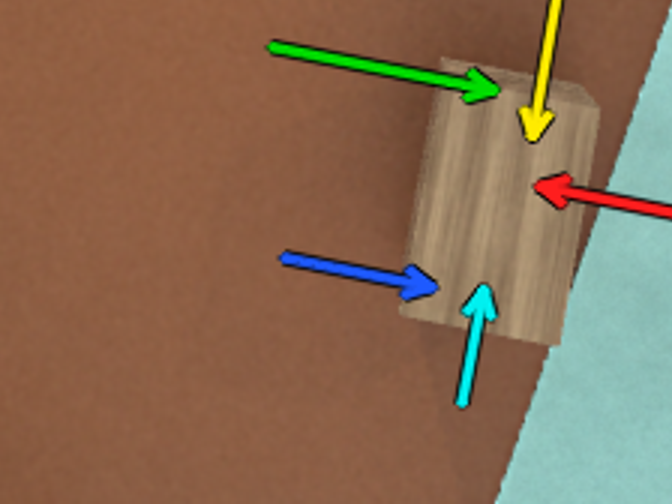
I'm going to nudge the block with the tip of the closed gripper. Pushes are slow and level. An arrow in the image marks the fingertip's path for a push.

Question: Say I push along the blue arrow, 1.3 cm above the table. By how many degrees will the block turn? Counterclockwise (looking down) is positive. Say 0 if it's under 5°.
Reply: 22
